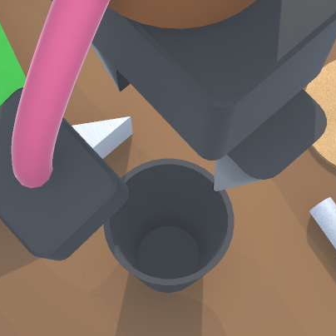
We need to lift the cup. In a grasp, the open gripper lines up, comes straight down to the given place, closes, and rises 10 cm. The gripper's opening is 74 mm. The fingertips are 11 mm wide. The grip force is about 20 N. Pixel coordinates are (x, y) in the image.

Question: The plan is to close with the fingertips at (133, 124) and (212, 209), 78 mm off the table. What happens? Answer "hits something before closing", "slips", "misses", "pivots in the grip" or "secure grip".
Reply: hits something before closing
